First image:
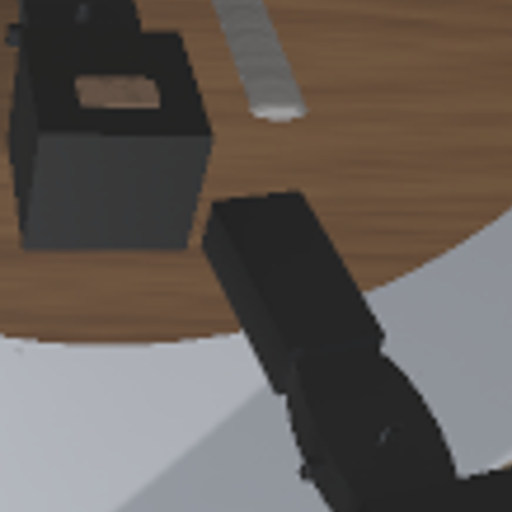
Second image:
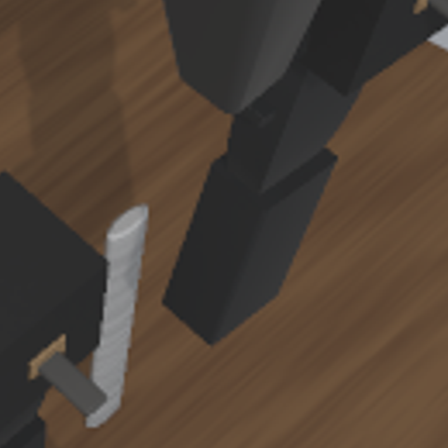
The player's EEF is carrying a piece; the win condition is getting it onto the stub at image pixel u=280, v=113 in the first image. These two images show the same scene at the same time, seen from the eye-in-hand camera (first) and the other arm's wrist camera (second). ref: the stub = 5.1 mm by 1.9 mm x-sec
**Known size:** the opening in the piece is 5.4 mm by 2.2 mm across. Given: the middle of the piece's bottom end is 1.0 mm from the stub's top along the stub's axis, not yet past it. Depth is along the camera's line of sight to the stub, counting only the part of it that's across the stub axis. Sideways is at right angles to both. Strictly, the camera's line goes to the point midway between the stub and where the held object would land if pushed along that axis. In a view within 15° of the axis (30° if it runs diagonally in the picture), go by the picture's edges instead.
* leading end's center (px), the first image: (249, 216)
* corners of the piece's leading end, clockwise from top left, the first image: (211, 197), (301, 187), (286, 234), (198, 245)
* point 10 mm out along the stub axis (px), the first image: (308, 189)
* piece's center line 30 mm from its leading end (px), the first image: (387, 474)
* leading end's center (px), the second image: (219, 299)
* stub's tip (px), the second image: (128, 220)
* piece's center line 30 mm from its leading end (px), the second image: (316, 57)
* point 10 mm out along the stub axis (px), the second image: (136, 156)
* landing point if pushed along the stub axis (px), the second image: (218, 305)
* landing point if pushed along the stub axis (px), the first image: (247, 209)

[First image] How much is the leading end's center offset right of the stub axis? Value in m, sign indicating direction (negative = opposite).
-0.0057

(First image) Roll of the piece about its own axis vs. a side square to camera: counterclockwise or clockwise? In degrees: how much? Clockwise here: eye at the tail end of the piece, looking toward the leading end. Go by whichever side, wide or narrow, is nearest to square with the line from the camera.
clockwise, 33.2°

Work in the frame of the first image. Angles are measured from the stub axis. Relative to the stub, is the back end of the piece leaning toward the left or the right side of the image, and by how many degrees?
Toward the right side, 9.2 degrees

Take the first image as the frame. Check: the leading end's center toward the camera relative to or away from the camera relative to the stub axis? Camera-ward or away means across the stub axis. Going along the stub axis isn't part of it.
away

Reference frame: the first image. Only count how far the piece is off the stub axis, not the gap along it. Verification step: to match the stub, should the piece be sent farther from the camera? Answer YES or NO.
NO

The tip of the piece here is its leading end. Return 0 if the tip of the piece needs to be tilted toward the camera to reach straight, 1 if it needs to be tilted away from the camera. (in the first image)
1

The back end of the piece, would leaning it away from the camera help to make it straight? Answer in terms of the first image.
No

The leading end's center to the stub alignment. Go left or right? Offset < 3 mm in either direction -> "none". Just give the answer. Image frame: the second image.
left
